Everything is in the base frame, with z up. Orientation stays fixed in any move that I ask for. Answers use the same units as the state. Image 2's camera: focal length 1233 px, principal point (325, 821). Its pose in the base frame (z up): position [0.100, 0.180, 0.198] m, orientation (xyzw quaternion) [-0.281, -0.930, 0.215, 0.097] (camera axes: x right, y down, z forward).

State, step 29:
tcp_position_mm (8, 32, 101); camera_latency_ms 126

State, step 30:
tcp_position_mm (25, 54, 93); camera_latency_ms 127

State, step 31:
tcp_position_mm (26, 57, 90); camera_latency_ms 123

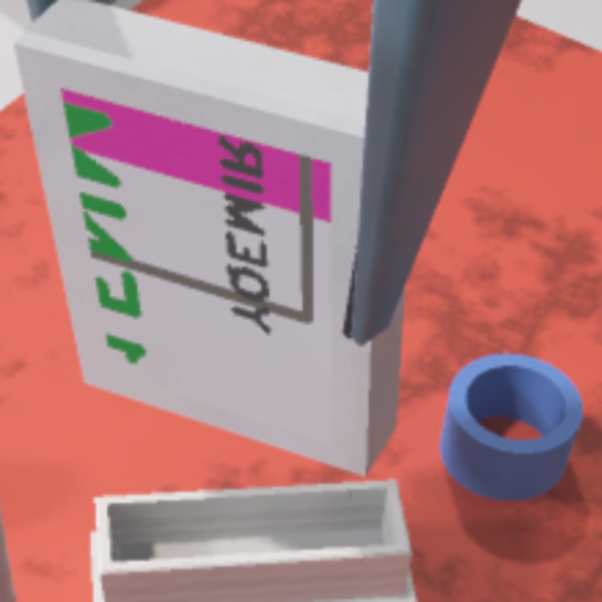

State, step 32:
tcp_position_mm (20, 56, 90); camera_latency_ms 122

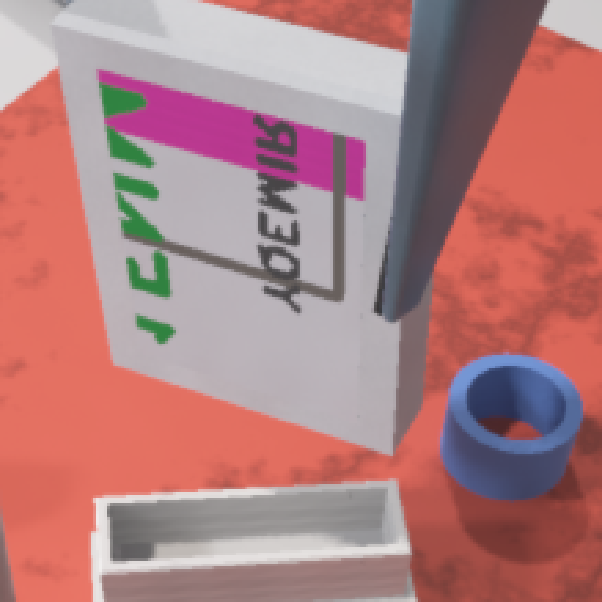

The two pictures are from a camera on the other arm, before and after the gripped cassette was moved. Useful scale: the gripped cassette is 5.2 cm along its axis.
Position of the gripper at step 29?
(8, 32, 101)

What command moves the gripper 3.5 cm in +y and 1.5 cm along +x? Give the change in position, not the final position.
(15, 35, 0)
